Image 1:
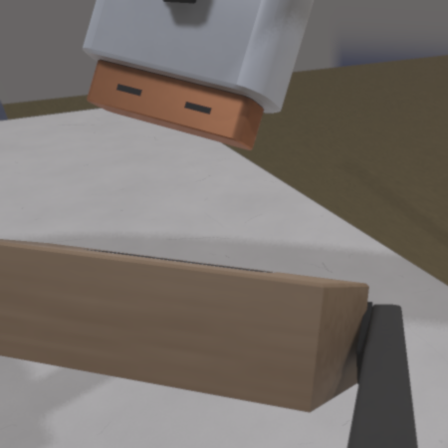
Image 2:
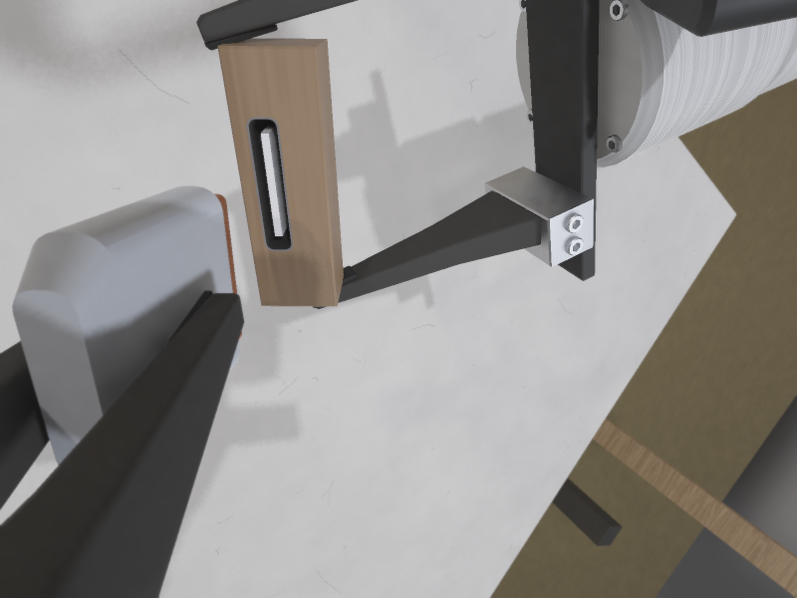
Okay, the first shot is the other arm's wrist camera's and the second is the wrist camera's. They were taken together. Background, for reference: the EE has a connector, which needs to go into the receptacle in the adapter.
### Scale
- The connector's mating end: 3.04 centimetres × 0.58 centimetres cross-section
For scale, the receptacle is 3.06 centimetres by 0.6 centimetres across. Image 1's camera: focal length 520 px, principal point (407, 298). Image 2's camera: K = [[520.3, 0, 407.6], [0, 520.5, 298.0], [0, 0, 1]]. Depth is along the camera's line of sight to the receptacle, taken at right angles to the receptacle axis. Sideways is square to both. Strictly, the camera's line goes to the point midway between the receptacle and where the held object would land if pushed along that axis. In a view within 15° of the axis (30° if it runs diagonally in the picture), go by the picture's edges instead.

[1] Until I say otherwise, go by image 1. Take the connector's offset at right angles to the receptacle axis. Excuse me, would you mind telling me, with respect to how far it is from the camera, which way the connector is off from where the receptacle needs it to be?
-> Too far from the camera
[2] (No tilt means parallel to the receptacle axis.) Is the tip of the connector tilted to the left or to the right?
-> The tip is tilted to the left.
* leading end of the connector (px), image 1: (168, 125)
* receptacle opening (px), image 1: (179, 261)
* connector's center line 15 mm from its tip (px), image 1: (193, 39)
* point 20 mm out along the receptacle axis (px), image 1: (191, 132)
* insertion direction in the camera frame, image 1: [-0.12, 0.99, 0.05]
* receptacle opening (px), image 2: (271, 188)
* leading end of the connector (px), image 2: (221, 269)
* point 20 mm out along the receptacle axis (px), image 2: (247, 224)
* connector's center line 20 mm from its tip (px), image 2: (172, 308)
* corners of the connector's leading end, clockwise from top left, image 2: (196, 193), (226, 193), (243, 339), (216, 338)
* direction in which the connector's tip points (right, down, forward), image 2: [0.06, -0.37, 0.93]
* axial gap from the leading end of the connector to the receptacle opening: 22.3 mm
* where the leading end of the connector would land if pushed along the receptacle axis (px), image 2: (250, 224)
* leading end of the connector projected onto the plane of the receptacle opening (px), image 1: (156, 256)
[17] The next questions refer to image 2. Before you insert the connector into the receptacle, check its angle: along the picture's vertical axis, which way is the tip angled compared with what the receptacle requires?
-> Down
